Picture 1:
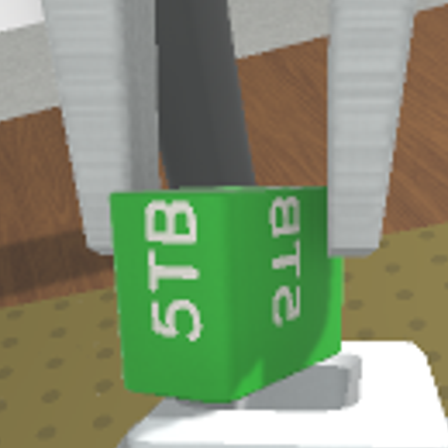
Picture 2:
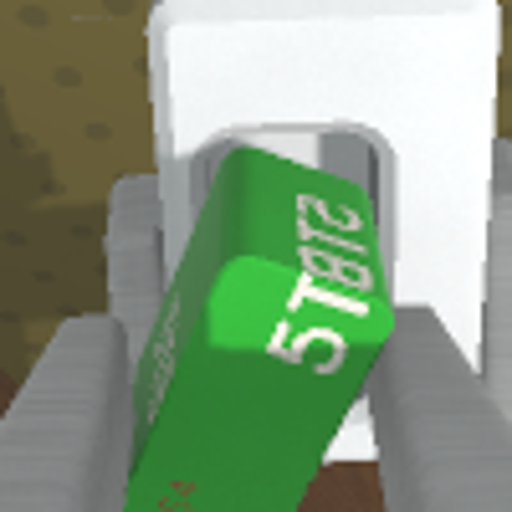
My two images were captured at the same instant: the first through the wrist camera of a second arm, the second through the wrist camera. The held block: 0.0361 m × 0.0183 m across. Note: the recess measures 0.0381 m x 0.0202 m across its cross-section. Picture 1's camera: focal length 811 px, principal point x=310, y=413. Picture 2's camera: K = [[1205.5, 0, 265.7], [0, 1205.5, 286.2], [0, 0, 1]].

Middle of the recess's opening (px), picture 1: x=280, y=376
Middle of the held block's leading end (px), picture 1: x=242, y=368
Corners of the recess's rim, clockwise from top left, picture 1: x=234, y=352, x=351, y=354, x=342, y=408, x=184, y=405
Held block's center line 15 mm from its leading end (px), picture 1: x=238, y=267
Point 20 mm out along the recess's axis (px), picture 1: x=279, y=239
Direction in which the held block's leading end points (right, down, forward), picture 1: [0.01, 0.96, 0.29]
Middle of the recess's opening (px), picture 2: x=295, y=286
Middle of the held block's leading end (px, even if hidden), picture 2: x=248, y=290
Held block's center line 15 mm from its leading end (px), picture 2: x=248, y=361
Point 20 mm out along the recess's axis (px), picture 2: x=303, y=374
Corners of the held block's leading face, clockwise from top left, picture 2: x=233, y=141, x=374, y=191, x=261, y=420, x=133, y=381
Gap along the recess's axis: 1.0 mm
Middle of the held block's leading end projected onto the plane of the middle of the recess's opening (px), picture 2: x=248, y=286
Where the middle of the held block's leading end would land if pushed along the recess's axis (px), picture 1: x=242, y=375

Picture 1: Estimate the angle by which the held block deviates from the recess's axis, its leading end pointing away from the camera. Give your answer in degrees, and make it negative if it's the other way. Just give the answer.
+3

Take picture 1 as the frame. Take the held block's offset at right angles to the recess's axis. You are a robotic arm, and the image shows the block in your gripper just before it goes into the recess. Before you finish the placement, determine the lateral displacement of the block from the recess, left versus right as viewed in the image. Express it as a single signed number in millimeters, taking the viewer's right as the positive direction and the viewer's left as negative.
-5.7 mm

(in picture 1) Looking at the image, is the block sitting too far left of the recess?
Yes

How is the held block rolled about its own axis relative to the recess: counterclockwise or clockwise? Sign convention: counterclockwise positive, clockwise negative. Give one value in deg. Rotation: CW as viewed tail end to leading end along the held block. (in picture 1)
-23

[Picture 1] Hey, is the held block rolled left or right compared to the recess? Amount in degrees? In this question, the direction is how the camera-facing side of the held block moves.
Left, 23°

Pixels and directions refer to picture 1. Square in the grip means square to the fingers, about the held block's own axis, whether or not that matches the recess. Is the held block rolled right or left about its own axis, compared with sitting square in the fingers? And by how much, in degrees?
Left, 23°

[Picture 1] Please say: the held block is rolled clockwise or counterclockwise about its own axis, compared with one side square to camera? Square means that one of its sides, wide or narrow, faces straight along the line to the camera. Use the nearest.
Clockwise

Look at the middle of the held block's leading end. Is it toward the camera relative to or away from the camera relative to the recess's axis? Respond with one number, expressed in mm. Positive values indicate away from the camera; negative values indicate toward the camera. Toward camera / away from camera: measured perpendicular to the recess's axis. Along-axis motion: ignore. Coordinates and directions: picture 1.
+1.0
